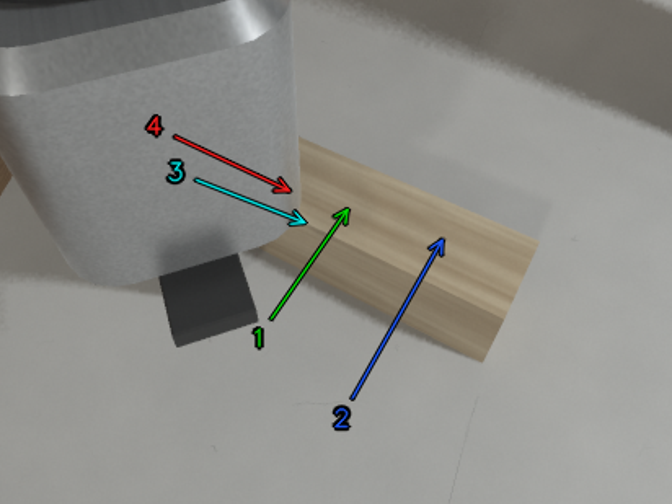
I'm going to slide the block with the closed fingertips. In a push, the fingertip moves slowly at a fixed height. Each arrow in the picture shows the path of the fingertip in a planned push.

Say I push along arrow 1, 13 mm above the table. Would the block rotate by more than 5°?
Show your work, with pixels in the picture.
The push goes from (271, 318) to (347, 209).
In the picture, it goes mostly up.
The center of mass is at (381, 242). Projected to the push's height, it's at (380, 248).
The push's line passes left of the center of mass.
Pushing up, left of the center of mass, turns it clockwise.
Answer: Yes
